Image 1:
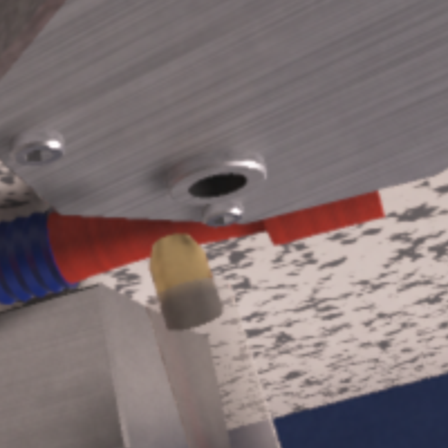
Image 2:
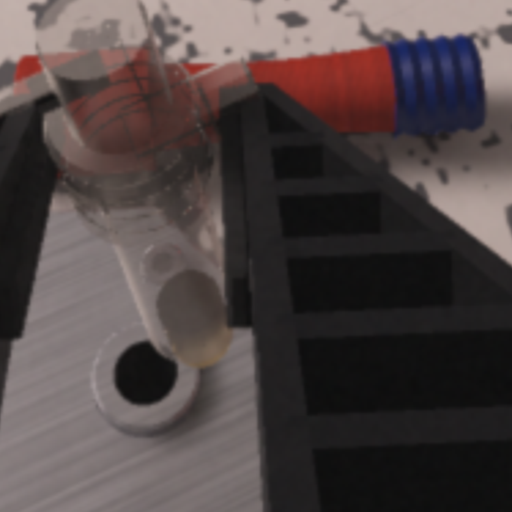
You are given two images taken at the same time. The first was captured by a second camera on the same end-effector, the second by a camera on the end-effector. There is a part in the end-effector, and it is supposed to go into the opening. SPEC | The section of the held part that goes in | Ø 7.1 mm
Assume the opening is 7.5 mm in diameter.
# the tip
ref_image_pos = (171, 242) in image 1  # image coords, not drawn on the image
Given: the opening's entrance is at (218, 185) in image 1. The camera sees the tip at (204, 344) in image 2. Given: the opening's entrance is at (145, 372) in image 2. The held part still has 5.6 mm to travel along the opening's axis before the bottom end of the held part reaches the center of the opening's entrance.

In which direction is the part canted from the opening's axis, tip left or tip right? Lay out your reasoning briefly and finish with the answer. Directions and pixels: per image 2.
Tip at (204, 344)
50 mm back along its center line: (111, 84)
If it were straight, that would be at (170, 66)
The difference has a component of 61.7 px left
At about 11.67 px/mm, that's 61.7 / 11.67 = 5.3 mm
Its back end leans asin(5.3 / 50) = 6° that way, so its tip points right
Answer: Right

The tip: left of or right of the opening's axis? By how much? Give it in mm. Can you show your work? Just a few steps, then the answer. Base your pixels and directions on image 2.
Tip at (204, 344), opening at (145, 372)
Gap along the axis ≈ 5.6 mm
Pushed straight in, it lands at (207, 368)
Its miss has a component of 61.5 px right
Scale that way ≈ 8.74 px/mm
Offset = 61.5 / 8.74 = 7.0 mm
Answer: Right, 7.0 mm
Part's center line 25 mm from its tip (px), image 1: (231, 435)
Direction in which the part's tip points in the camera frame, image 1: [-0.32, -0.90, 0.29]
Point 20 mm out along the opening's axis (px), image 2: (128, 283)
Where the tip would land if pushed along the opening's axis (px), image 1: (163, 200)

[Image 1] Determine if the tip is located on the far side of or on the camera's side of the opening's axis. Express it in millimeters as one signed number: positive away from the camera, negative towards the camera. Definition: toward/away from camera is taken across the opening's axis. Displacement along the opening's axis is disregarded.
1.3

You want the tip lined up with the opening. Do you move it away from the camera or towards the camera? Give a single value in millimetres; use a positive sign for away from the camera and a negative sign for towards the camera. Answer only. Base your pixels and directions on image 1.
-1.3

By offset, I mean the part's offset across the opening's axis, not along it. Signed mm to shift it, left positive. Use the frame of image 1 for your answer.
-7.0 mm

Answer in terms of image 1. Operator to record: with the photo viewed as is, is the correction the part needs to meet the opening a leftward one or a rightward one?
Rightward
